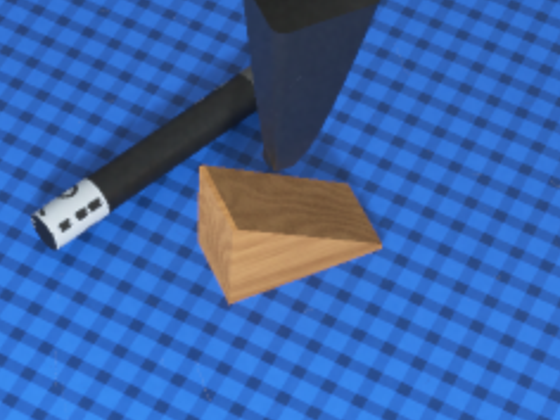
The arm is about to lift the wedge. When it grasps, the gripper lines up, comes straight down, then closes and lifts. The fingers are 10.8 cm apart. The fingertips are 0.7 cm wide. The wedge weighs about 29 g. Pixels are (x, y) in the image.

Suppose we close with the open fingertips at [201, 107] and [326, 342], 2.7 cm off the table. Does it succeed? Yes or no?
Yes
